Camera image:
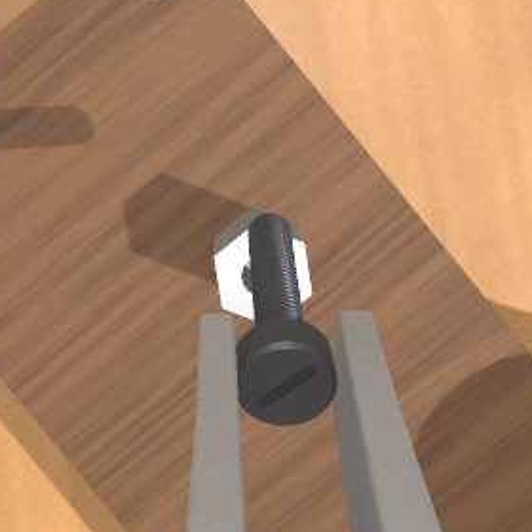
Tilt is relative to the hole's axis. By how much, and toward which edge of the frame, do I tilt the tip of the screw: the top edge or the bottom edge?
21° toward the bottom edge
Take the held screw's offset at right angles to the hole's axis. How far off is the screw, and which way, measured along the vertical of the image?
6.2 mm toward the top
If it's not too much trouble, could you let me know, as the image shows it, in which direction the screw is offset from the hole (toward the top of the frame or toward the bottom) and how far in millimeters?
Toward the top of the frame, 6.2 mm
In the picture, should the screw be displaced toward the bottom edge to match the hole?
Yes
